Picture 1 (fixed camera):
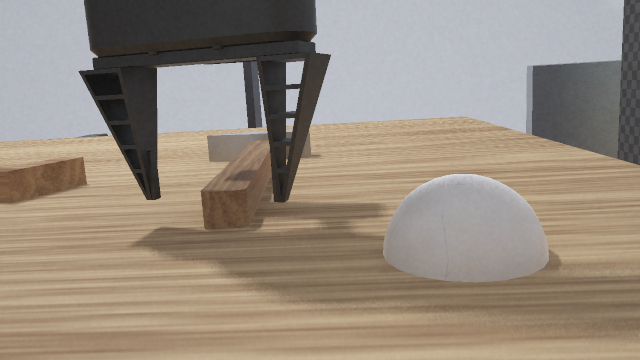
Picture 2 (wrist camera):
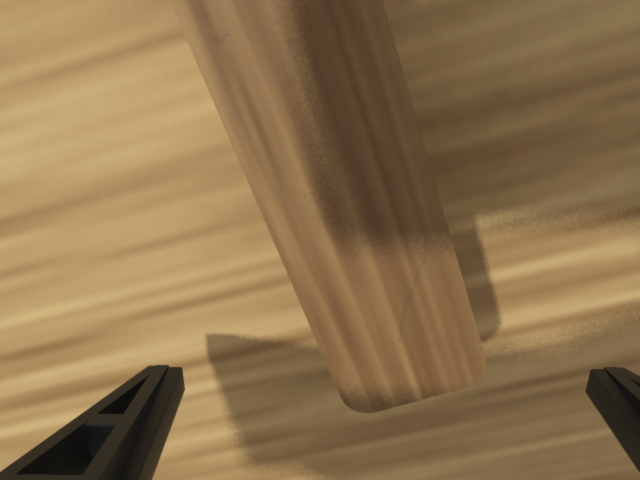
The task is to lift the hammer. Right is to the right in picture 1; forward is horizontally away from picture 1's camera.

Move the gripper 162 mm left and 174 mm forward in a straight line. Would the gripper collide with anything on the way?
Yes.
